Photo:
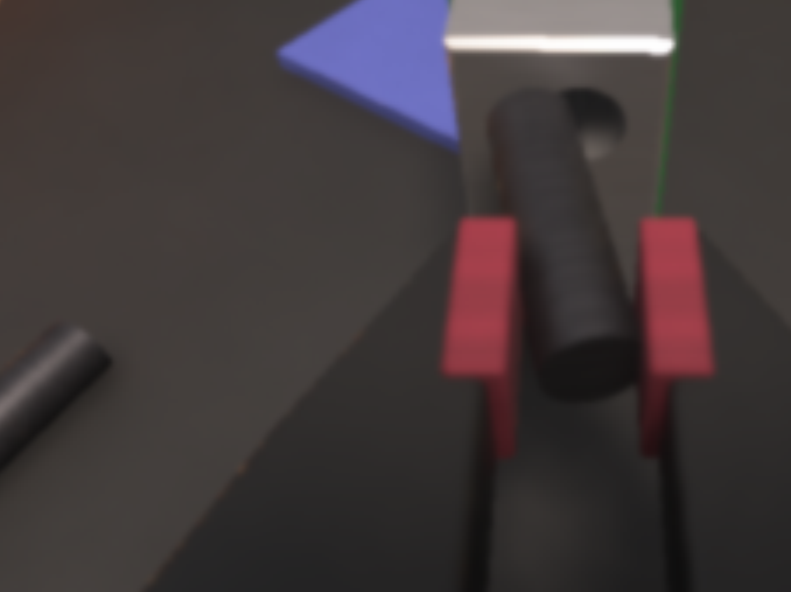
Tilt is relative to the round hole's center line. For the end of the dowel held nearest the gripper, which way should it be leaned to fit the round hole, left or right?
left

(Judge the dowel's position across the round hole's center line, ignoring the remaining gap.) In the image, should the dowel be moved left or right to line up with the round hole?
Right

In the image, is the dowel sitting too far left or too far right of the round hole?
Left

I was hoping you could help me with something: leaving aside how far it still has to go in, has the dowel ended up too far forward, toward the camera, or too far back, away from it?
forward

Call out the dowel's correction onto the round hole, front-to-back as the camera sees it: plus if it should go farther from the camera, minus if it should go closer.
+1.5 mm

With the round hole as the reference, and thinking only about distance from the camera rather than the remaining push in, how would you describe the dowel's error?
Closer to the camera than the target
